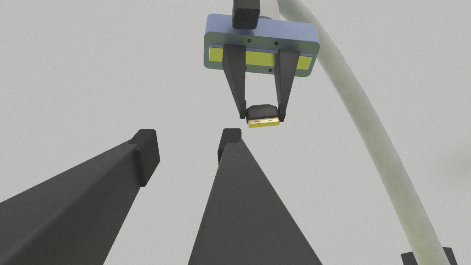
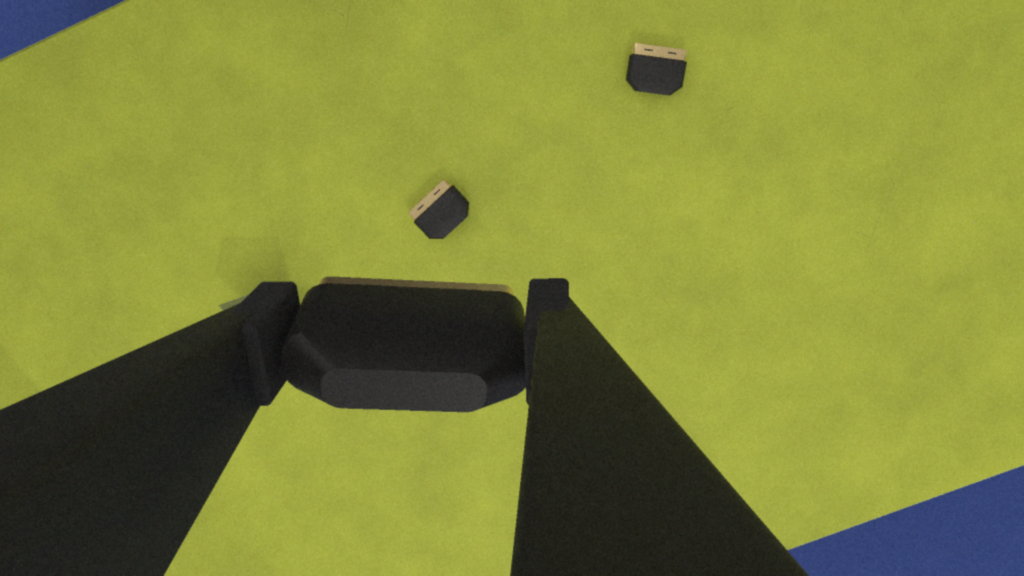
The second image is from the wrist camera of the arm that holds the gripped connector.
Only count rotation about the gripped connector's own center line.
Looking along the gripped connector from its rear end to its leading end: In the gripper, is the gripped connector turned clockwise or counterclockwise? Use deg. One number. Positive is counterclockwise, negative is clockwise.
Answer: -7
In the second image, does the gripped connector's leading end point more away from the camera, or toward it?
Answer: Away
